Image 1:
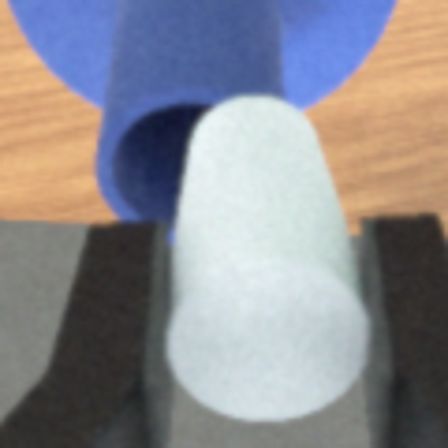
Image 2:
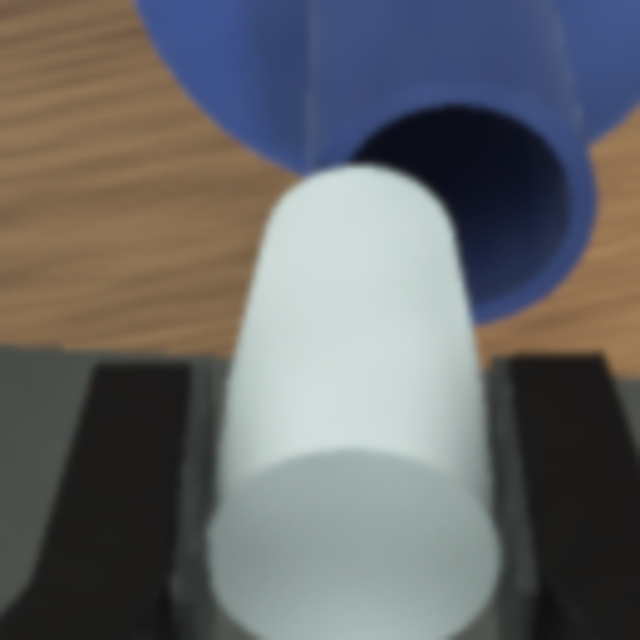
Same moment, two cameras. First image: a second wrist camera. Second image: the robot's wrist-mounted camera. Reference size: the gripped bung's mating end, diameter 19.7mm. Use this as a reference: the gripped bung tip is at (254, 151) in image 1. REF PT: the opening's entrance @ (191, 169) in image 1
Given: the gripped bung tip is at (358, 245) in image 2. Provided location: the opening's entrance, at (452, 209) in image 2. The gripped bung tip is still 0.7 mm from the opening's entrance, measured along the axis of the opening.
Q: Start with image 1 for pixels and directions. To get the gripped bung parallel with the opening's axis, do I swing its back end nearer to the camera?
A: no

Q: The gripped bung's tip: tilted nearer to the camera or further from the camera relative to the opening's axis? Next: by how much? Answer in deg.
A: 3.6 degrees further

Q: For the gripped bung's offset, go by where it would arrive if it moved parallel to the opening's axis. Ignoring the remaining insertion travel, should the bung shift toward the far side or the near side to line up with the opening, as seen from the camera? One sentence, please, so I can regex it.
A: It should shift toward the far side.

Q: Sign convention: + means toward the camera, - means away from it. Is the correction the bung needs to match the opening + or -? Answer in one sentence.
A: The correction is -.
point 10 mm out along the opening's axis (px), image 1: (189, 217)
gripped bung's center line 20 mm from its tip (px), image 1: (261, 242)
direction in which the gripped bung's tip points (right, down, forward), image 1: [-0.04, -0.47, 0.88]
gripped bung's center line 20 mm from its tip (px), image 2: (355, 396)
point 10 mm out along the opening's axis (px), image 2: (459, 272)
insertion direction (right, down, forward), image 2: [-0.01, -0.49, 0.87]
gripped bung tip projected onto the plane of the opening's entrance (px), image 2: (358, 241)
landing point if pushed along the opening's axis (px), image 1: (254, 148)
